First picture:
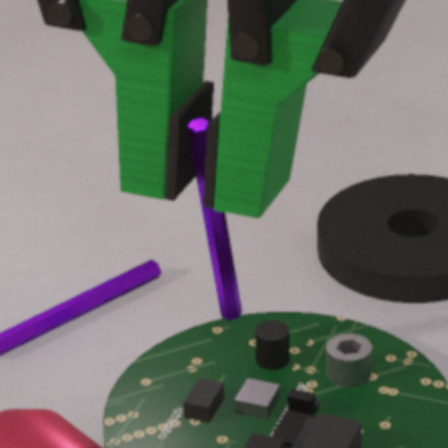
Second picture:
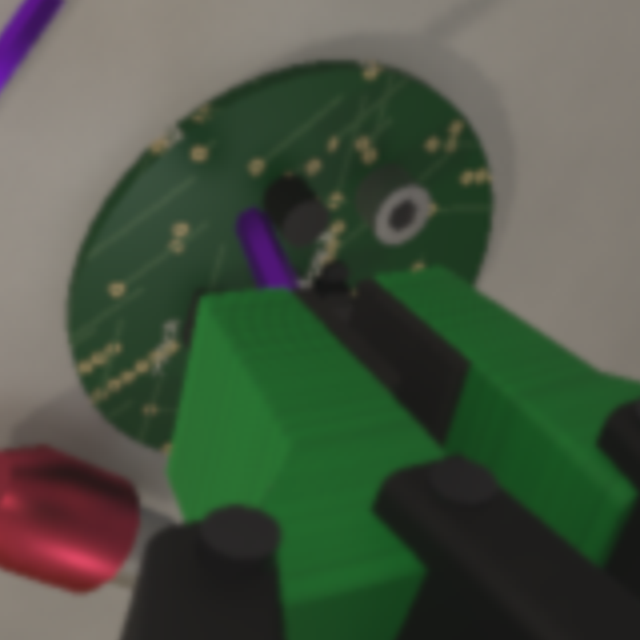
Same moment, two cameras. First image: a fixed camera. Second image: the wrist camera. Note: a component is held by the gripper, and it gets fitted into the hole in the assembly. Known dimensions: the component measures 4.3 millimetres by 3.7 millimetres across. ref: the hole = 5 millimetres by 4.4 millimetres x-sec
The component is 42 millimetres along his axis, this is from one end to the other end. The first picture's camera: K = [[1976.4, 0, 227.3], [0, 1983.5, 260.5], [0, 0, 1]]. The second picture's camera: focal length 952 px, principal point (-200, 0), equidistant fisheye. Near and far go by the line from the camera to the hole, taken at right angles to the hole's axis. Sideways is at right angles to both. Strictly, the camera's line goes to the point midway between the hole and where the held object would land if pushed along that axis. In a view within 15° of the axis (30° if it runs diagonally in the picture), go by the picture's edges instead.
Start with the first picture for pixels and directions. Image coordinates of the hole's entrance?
(349, 347)
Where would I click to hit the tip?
(231, 315)
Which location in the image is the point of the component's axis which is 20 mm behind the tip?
(216, 227)
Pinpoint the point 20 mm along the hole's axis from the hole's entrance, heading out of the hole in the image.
(348, 257)
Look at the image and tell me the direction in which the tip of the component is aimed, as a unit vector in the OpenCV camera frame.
[0.14, 0.83, 0.54]
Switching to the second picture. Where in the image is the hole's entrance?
(403, 215)
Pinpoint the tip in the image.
(250, 220)
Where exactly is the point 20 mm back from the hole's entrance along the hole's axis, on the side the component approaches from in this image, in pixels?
(480, 304)
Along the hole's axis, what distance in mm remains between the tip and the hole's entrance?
2 mm
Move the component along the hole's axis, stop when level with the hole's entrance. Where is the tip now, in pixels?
(245, 213)
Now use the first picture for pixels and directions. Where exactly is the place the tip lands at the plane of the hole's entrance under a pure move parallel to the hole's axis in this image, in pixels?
(232, 322)
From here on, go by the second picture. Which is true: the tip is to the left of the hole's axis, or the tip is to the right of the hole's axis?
Left
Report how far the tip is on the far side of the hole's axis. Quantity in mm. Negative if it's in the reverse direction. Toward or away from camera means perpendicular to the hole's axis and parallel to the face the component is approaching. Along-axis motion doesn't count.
-18
